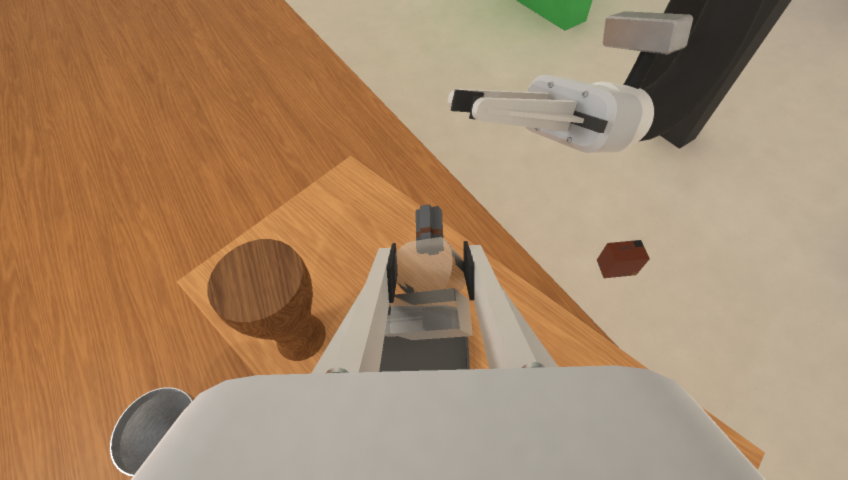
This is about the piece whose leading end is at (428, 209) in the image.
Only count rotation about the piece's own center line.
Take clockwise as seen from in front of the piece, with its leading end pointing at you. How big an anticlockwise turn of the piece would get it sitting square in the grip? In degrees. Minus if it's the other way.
19
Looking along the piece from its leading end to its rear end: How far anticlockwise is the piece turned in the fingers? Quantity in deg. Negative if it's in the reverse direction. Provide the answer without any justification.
-19
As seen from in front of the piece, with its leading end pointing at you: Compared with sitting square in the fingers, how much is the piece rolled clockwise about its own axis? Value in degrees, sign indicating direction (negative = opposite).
19
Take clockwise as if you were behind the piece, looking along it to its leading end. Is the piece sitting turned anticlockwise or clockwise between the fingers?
Anticlockwise
